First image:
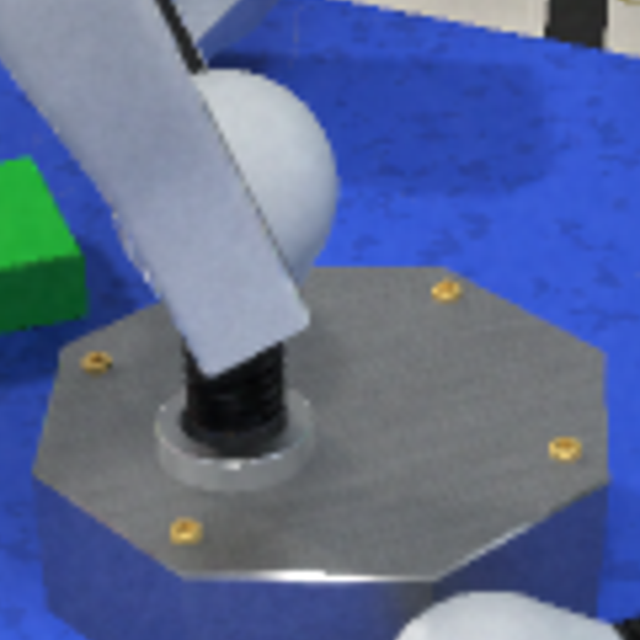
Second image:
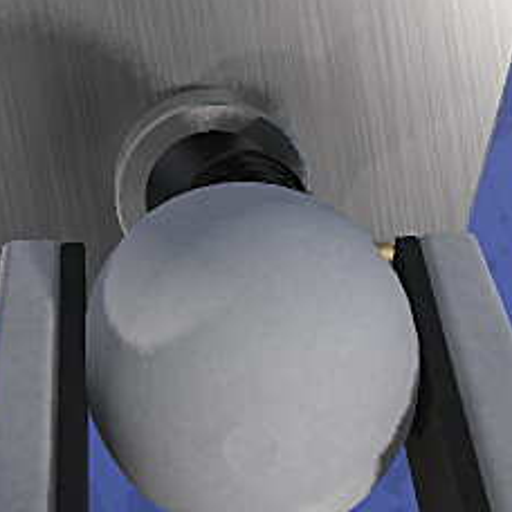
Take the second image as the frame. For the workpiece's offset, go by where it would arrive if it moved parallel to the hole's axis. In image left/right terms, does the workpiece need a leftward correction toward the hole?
Yes
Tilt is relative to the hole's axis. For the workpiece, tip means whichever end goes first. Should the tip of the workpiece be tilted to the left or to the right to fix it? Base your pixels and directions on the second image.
The tip should be tilted to the left.
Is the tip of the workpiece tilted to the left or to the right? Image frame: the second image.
The tip is tilted to the right.
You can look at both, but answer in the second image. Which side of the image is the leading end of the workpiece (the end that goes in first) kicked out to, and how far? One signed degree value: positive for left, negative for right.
-5.6°
